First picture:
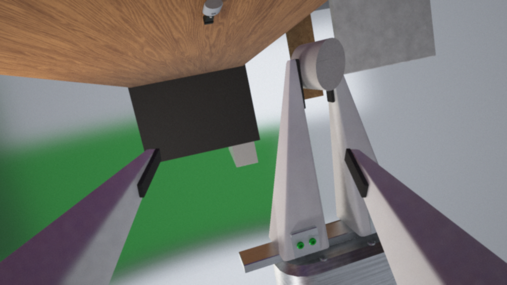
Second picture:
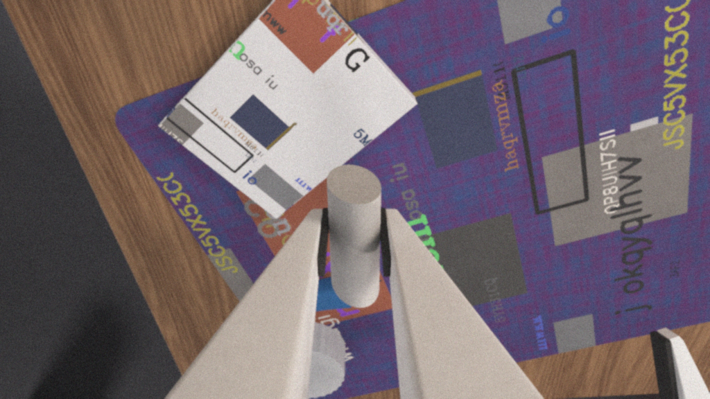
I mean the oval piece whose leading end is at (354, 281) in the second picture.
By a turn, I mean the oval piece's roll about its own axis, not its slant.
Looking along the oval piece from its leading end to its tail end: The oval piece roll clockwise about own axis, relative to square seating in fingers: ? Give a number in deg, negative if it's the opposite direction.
13
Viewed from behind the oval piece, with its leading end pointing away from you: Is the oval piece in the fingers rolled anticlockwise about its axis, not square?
Yes
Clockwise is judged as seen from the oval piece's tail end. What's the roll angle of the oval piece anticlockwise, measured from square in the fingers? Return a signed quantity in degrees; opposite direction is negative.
13
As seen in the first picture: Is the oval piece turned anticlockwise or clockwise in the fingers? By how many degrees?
Clockwise, 13 degrees
